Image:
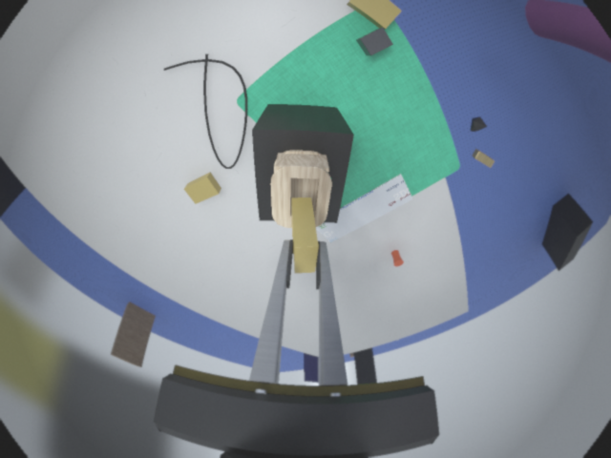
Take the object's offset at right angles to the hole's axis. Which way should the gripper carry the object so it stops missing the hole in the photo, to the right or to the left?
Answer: It should carry it to the right.
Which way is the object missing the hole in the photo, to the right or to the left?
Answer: It's missing it to the left.
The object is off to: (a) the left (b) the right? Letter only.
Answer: a
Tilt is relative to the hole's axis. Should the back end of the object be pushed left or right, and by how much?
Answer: Left, 3°
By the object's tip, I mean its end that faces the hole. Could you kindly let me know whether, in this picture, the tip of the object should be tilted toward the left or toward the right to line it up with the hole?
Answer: The tip should be tilted toward the right.
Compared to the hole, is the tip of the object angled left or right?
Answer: Left.
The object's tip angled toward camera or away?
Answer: toward
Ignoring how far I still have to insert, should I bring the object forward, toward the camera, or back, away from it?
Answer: I should bring it forward.
